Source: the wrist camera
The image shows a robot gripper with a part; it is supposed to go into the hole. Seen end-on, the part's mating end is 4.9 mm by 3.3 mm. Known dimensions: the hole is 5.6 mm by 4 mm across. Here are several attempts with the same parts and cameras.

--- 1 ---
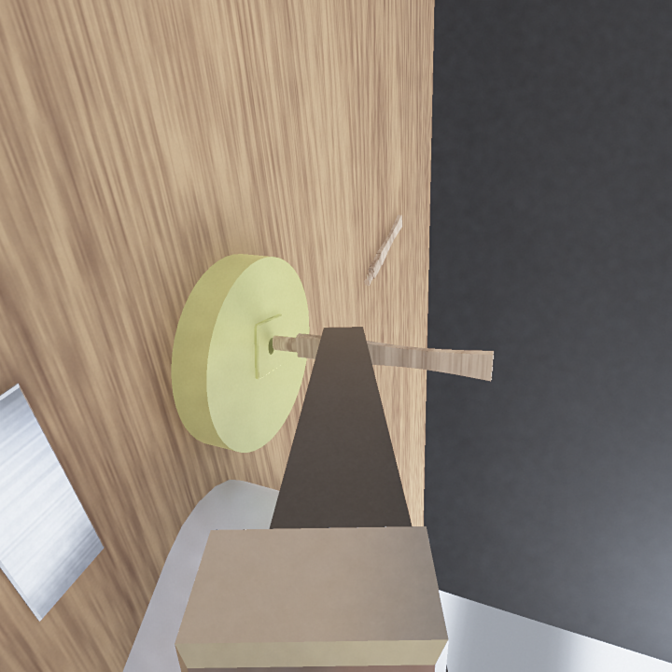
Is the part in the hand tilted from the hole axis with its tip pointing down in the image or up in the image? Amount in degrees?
Down, 3°
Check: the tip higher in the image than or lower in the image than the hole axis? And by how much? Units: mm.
Higher, 1.2 mm
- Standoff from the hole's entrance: 1.2 mm

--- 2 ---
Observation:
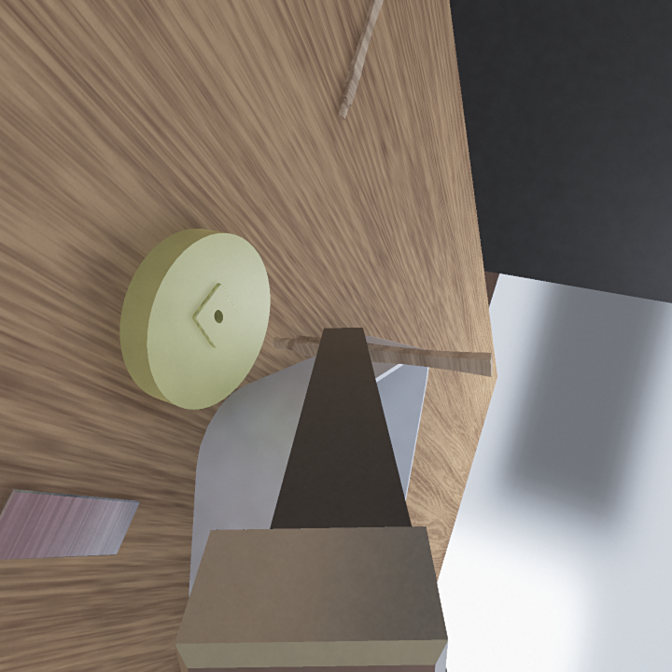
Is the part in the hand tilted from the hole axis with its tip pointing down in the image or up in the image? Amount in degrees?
Down, 9°
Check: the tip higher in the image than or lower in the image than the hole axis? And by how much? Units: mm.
Lower, 3.4 mm
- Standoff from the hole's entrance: 26.0 mm
